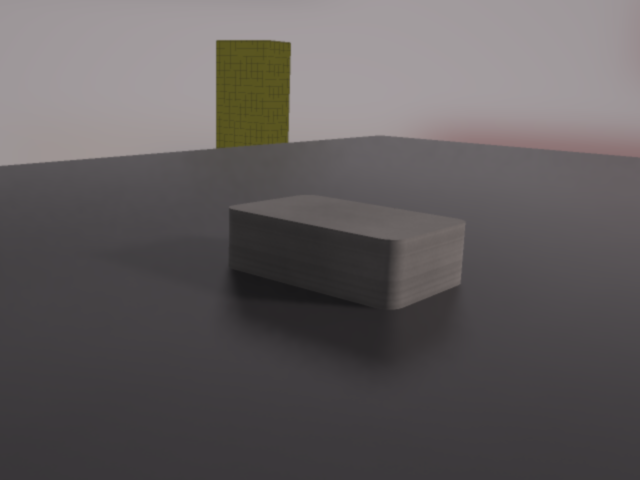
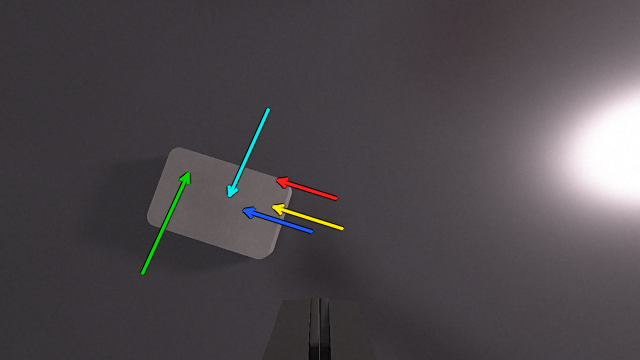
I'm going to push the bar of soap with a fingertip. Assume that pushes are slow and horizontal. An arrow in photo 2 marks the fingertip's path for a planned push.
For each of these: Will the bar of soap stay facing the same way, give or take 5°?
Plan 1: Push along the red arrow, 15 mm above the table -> No.
